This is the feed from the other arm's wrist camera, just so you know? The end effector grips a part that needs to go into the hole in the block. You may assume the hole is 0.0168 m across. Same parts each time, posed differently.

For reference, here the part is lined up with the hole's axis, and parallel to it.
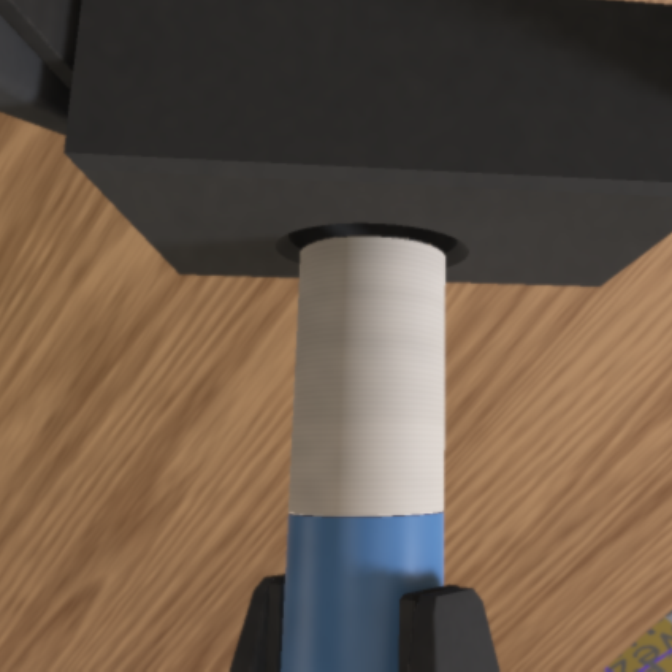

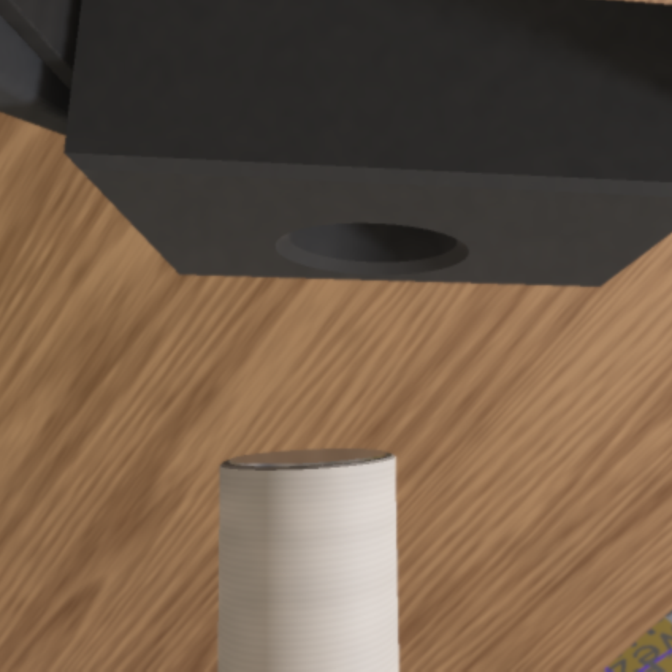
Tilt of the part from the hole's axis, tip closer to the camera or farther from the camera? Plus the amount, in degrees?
Closer, 6 degrees
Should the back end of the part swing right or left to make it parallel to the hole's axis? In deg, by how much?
Left, 2 degrees
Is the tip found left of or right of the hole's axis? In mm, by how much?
Left, 5.2 mm
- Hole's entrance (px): (373,252)
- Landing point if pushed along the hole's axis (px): (318,227)

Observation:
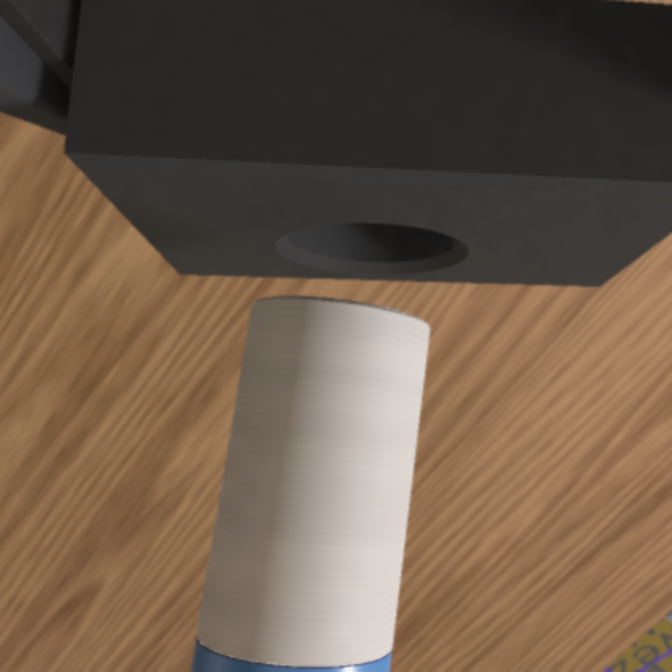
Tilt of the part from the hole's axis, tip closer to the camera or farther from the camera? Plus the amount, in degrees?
Closer, 2 degrees
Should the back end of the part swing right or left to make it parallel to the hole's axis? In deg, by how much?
Right, 6 degrees
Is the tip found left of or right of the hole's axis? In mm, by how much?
Left, 2.5 mm
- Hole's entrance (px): (373,252)
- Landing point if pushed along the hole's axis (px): (346,210)

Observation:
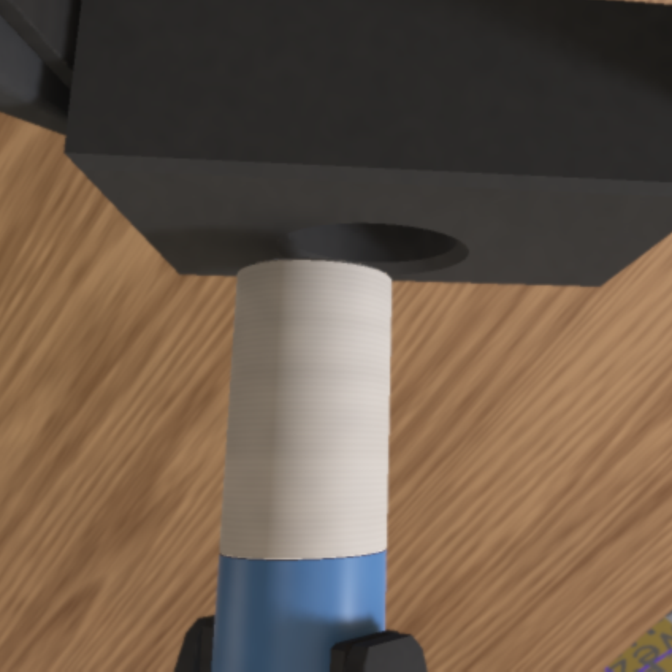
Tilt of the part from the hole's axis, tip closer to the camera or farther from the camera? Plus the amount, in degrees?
0 degrees
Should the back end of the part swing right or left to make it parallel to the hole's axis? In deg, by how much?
0 degrees
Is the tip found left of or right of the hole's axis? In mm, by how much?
Left, 5.4 mm
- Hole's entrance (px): (373,252)
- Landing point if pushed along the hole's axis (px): (317,242)

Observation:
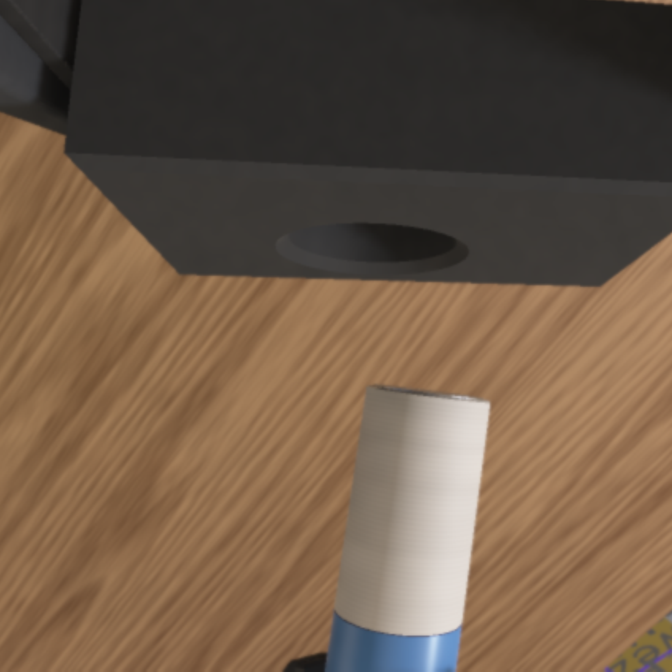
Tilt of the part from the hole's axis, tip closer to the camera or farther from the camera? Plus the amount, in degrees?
Closer, 7 degrees
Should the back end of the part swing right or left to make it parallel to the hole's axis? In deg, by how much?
Right, 7 degrees
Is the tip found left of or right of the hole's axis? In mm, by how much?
Right, 6.1 mm
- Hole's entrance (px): (373,252)
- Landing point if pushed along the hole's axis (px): (429,285)

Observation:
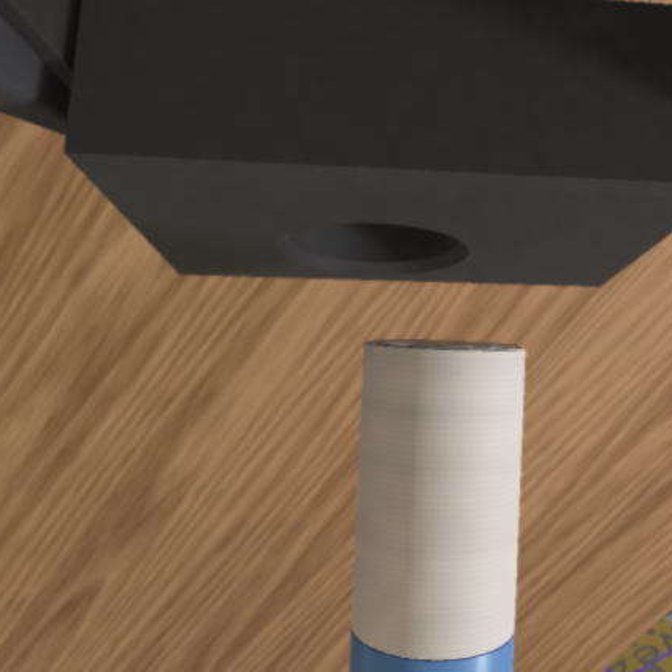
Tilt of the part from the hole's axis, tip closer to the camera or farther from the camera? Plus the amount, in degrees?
Closer, 11 degrees
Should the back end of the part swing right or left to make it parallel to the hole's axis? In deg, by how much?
Right, 2 degrees
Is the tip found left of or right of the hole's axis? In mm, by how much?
Right, 6.8 mm
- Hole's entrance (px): (373,252)
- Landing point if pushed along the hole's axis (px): (445,233)
